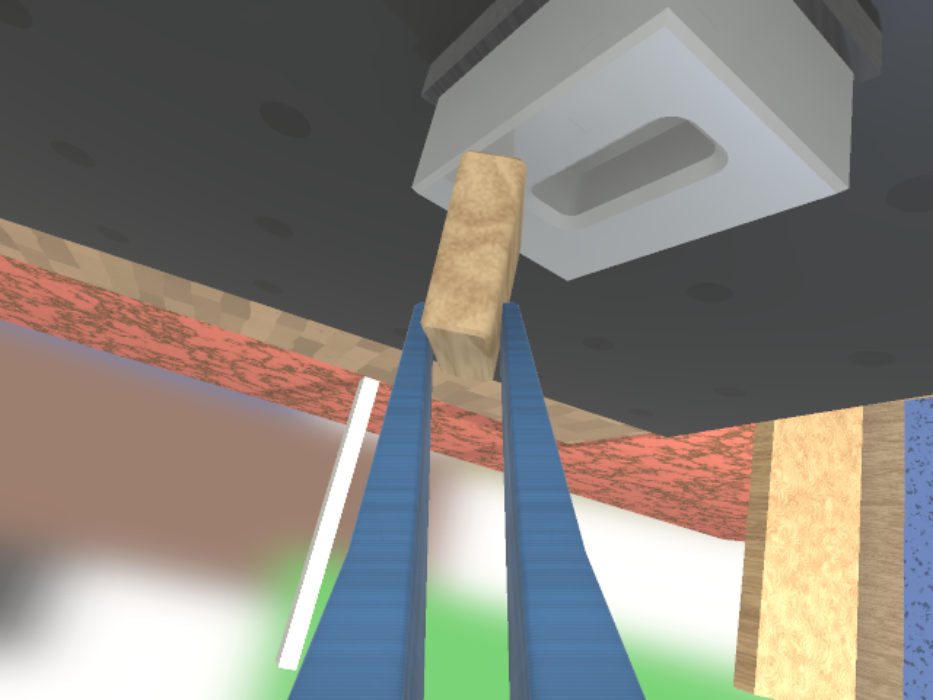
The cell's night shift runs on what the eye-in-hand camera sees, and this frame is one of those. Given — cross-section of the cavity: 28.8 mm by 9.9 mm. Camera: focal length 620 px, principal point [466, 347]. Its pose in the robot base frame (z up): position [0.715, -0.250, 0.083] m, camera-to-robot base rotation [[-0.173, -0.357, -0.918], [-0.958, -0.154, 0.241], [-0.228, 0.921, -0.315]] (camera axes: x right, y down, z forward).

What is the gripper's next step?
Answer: Swing the held workpiece's back end 5° towards the camera, pivoting on its leading end. Twist it 38° clockwise, as seen from its back end. Move the held workpiece 16 mm right. Then guide it straight in.
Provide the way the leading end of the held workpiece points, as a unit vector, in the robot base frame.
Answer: [0.09, 0.00, -1.00]
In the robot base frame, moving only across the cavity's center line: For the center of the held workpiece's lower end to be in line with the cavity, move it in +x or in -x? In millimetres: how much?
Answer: -x, 3 mm
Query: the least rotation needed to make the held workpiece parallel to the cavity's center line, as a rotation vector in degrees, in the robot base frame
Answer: [0, 5, 0]
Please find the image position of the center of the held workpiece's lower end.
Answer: [495, 204]
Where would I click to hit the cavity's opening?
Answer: [612, 182]
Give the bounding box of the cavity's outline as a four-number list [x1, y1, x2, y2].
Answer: [523, 120, 721, 227]
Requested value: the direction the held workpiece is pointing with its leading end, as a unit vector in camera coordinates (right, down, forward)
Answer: [0.21, -0.95, 0.23]
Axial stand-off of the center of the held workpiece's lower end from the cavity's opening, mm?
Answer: 7 mm
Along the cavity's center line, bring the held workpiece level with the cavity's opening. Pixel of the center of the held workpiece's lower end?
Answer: [506, 162]
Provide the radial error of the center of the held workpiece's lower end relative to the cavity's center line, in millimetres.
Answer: 16 mm
